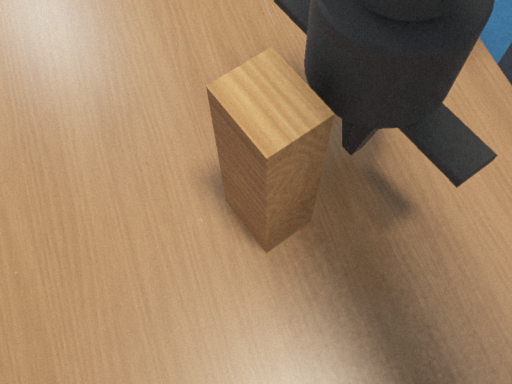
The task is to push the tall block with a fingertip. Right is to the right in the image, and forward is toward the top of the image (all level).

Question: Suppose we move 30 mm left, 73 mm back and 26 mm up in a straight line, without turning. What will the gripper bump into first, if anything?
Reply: The tall block
